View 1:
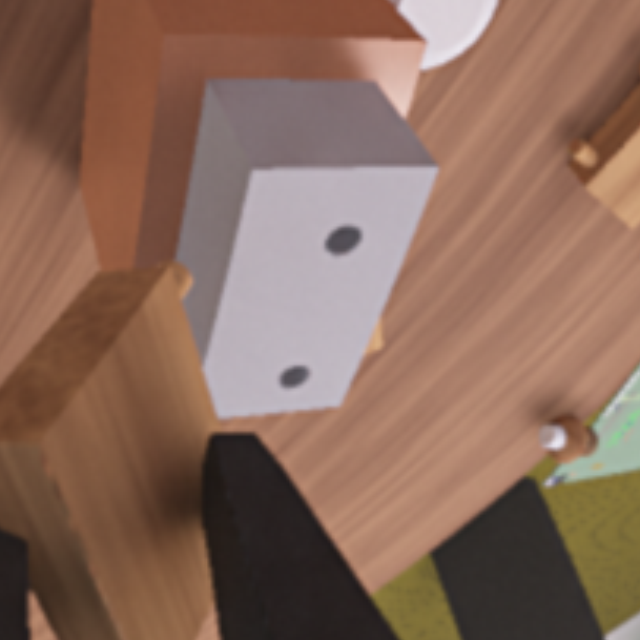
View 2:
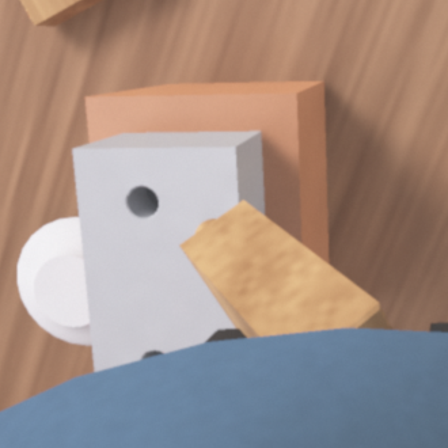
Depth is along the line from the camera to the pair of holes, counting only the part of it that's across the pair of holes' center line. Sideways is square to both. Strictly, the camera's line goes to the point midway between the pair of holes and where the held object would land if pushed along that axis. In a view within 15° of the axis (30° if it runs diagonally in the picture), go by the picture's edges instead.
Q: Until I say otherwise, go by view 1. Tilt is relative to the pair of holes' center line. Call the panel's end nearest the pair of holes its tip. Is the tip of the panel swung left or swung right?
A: It's swung right.
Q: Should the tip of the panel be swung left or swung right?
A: It should be swung left.
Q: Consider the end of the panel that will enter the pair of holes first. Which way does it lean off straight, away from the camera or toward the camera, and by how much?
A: Away from the camera, 24°
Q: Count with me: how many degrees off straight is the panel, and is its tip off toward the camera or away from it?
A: 24 degrees, away from the camera.
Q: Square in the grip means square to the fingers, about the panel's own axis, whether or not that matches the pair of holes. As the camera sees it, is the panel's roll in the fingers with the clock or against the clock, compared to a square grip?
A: against the clock
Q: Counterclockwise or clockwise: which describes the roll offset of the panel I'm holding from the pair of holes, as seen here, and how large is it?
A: Counterclockwise, 27°.
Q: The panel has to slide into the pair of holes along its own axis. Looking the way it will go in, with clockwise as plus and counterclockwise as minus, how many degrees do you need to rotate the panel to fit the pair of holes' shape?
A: +27°
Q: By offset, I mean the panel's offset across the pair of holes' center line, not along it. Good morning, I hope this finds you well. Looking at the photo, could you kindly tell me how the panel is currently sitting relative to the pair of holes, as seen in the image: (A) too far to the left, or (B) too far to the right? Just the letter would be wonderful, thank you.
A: A
